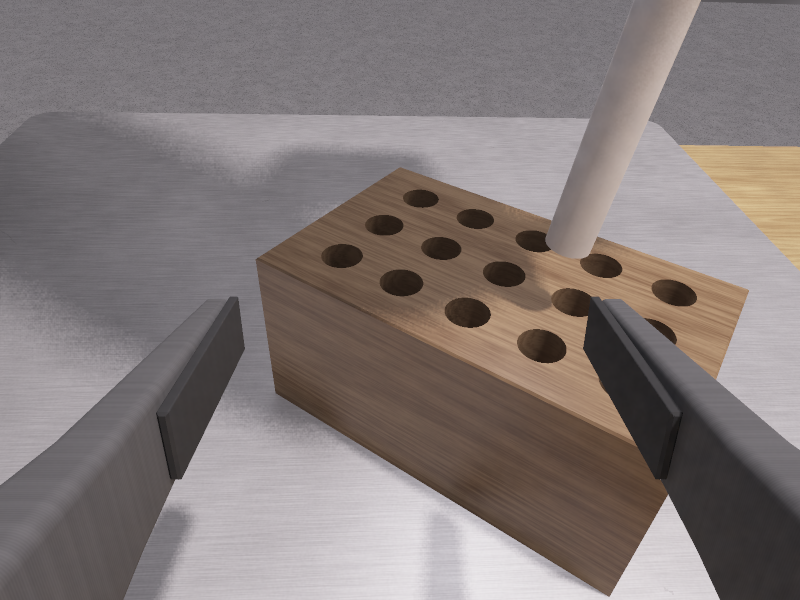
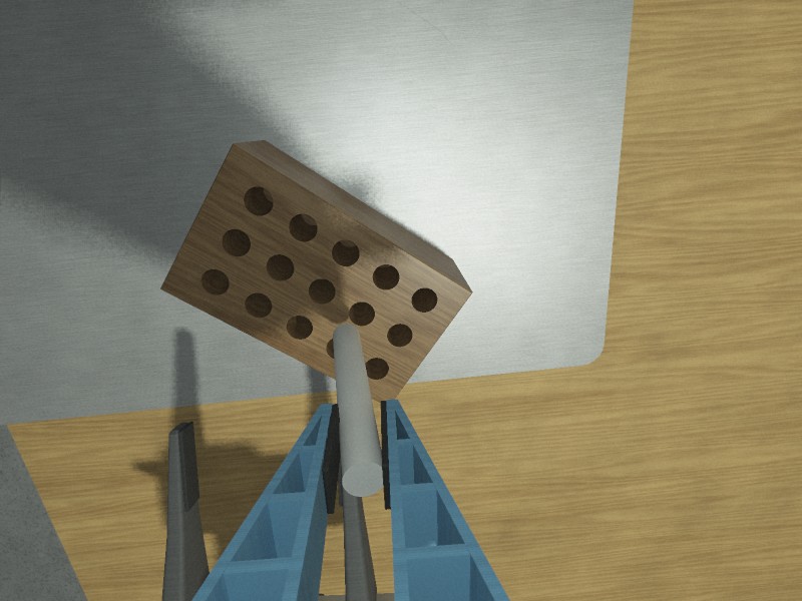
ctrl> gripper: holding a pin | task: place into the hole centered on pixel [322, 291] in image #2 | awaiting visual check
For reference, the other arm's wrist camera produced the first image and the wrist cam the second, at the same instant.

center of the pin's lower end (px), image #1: (567, 244)
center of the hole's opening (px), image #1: (504, 273)
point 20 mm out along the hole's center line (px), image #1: (515, 210)
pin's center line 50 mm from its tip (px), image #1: (657, 22)
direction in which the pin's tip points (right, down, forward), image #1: [-0.15, 0.75, 0.65]
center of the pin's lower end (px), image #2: (346, 335)
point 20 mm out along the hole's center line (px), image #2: (316, 308)
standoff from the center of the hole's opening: 1.87 cm
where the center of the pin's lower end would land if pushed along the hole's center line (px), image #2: (348, 317)
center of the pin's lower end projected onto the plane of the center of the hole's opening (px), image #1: (552, 305)
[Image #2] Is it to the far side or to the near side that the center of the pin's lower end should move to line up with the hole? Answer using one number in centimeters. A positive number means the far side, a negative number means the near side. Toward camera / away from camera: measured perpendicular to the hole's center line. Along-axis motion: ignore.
-0.96
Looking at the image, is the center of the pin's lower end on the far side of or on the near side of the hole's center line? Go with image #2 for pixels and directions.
far side
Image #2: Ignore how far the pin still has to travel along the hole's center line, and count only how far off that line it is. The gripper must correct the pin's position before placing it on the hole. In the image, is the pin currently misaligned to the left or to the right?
To the right
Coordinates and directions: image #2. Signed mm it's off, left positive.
-13.8 mm
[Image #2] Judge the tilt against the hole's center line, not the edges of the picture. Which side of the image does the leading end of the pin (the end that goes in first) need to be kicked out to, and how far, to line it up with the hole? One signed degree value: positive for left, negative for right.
-6°
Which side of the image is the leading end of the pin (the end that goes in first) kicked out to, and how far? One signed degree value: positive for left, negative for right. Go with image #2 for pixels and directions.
6°
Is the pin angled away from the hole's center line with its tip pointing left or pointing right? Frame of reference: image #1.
left
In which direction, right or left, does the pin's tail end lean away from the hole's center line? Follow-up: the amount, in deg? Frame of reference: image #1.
right, 6°
